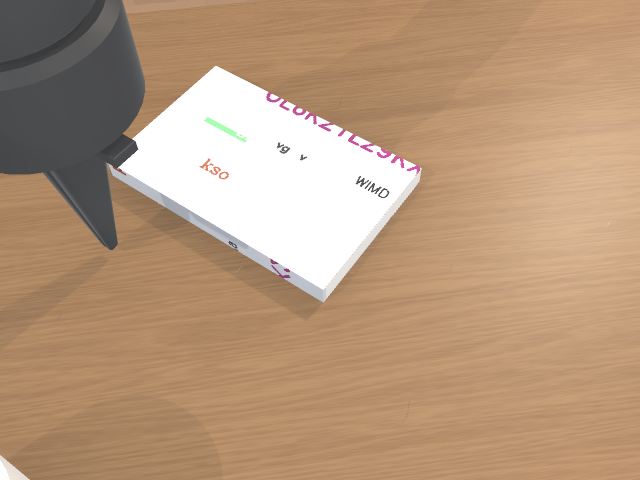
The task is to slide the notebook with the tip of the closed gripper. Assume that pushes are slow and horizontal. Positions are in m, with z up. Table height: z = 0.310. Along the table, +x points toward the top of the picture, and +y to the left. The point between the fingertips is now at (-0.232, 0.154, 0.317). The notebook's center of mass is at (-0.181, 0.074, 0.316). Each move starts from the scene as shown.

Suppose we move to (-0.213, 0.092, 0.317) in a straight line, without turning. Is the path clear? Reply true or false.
false

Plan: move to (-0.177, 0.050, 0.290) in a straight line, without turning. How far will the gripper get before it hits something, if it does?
About 0.031 m

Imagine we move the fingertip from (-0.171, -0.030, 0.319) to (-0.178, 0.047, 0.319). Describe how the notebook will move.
It slides, and turns clockwise by about 10° (seen from above).
